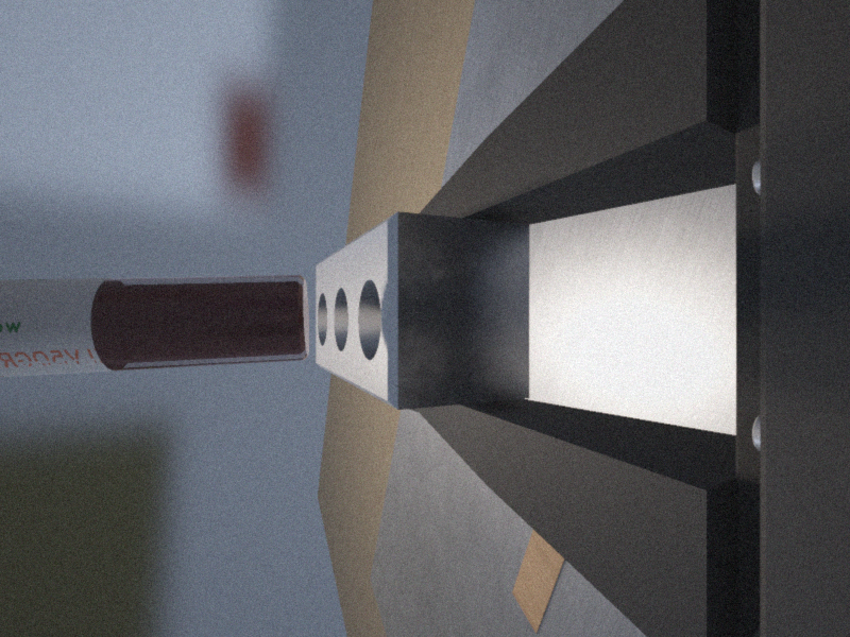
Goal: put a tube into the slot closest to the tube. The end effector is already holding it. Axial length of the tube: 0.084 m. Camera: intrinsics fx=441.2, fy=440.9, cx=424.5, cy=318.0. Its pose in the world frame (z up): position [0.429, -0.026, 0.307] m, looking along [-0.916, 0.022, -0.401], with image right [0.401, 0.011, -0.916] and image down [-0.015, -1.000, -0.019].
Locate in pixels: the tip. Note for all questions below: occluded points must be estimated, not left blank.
(306, 317)

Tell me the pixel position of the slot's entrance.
(368, 319)

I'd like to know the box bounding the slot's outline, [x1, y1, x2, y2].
[358, 279, 381, 360]

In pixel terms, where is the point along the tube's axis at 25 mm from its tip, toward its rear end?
(195, 321)

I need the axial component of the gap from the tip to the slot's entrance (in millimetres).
17

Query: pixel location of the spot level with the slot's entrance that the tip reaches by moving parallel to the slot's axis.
(371, 317)

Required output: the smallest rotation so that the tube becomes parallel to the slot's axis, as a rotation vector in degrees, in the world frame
[-2, 12, 0]

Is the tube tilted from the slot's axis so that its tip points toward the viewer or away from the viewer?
toward

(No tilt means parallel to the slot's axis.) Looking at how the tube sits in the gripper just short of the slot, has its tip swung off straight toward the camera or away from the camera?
Its tip has swung 12° toward the camera.

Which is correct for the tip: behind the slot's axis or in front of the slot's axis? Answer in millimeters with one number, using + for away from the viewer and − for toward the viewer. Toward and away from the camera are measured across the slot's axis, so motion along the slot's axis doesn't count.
-3

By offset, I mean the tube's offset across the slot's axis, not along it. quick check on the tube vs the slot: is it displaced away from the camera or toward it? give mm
toward the camera, 3 mm

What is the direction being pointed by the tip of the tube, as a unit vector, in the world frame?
[0.22, 0.05, -0.97]

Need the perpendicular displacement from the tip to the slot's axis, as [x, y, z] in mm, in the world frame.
[-2.9, -0.5, 0.0]

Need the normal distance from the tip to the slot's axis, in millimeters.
3
